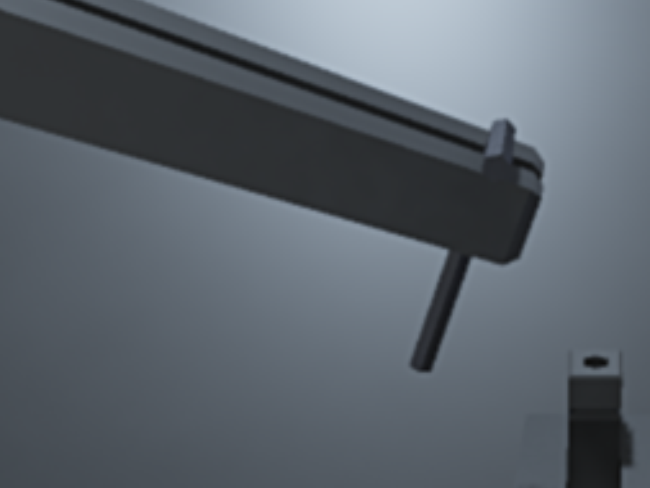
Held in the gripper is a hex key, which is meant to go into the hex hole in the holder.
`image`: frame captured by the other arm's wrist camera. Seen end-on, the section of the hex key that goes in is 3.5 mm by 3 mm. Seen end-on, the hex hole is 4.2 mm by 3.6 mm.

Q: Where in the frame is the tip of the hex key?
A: (420, 367)

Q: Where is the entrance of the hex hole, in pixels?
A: (595, 362)

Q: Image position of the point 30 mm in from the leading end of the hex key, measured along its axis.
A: (489, 169)

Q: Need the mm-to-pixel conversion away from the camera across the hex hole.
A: 3.4

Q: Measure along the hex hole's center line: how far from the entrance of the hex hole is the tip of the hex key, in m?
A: 0.0012 m

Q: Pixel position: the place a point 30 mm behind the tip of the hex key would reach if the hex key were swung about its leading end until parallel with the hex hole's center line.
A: (410, 155)

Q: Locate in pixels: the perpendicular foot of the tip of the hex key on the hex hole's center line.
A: (595, 354)

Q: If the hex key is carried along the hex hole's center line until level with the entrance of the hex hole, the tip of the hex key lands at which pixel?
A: (420, 375)

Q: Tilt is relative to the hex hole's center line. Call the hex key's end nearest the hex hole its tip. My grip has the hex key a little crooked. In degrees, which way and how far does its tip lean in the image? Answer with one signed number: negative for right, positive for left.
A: 19°

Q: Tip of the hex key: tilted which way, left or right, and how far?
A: 19° to the left

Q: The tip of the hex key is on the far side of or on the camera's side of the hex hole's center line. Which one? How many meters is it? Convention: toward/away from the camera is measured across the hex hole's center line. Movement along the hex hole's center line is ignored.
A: Camera's side, 0.0027 m

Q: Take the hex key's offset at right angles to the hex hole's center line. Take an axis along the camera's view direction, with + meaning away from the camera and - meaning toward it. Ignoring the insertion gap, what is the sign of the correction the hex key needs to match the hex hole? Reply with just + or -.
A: +

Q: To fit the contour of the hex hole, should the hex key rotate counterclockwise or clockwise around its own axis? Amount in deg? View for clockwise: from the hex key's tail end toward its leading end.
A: Can't tell exactly from this view: probably between 28° clockwise and 17° counterclockwise. I'd look again from closer, or from another side.

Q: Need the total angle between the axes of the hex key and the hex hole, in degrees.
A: 19°
